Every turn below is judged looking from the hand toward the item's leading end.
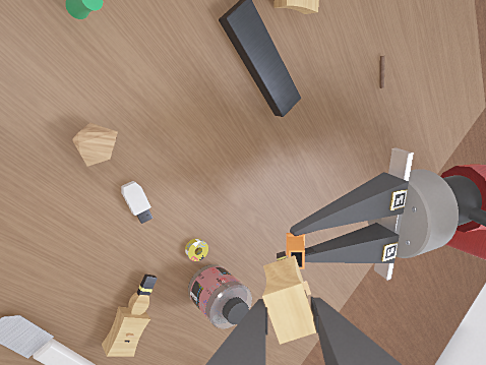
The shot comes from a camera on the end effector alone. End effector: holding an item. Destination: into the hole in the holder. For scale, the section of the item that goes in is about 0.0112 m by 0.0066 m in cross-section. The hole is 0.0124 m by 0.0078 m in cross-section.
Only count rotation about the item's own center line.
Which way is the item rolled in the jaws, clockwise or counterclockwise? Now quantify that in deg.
counterclockwise, 18°
